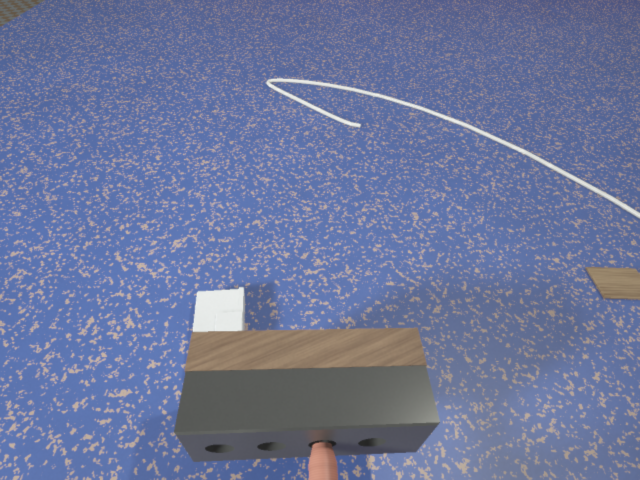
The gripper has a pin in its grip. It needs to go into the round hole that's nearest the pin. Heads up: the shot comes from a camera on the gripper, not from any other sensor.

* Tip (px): (322, 445)
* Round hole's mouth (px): (322, 444)
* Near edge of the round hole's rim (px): (322, 440)
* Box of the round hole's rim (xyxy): [308, 440, 336, 448]
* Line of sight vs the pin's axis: 75°
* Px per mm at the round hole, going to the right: 3.4
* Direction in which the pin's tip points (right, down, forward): [-0.04, -0.73, 0.68]

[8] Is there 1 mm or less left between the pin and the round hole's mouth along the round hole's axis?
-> Yes
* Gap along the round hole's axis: 0.2 mm
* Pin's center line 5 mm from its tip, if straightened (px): (323, 464)
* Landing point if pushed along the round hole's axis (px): (322, 444)

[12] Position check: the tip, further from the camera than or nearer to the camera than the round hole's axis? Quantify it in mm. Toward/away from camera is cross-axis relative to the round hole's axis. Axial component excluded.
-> 0.1 mm further

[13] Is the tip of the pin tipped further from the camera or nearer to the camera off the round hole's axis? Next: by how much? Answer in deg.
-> 0°

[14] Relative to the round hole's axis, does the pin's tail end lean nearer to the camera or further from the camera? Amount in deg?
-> 0°
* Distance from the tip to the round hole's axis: 0.1 mm
